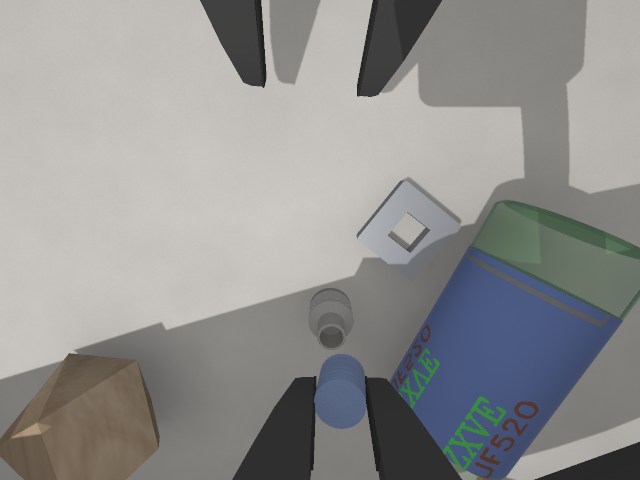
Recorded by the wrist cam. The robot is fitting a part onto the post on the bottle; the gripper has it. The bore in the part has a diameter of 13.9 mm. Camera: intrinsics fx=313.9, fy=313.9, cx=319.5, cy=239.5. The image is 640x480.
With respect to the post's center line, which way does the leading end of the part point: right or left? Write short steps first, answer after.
Leading end at (342, 374)
10 mm back along its center line: (341, 389)
If it were straight, that would be at (343, 392)
The difference has a component of 2.5 px left
At about 2.74 px/mm, that's 2.5 / 2.74 = 0.9 mm
Its back end leans asin(0.9 / 10) = 5° that way, so its leading end points right
Answer: right

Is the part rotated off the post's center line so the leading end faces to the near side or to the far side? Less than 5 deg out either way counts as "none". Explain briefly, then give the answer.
Leading end at (342, 374)
10 mm back along its center line: (341, 389)
If it were straight, that would be at (343, 392)
The difference has a component of 3.2 px to the near side
At about 2.37 px/mm, that's 3.2 / 2.37 = 1.4 mm
Its back end leans asin(1.4 / 10) = 8° that way, so its leading end points to the far side
Answer: far side

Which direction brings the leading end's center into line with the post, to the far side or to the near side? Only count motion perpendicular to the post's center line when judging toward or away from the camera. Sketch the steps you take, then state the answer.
Leading end at (342, 374), post at (331, 337)
Gap along the axis ≈ 16.5 mm
Pushed straight on, it lands at (340, 351)
Its miss has a component of 14.1 px to the far side
Scale that way ≈ 2.02 px/mm
Offset = 14.1 / 2.02 = 7.0 mm
Answer: near side

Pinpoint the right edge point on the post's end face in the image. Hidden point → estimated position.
(345, 336)

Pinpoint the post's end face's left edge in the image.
(317, 338)

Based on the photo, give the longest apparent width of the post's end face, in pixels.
29

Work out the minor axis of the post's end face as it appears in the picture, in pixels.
26

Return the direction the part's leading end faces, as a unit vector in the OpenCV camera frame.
[0.11, -0.10, 0.99]

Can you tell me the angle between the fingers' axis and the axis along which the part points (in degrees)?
14

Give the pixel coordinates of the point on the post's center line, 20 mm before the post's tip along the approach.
(332, 365)
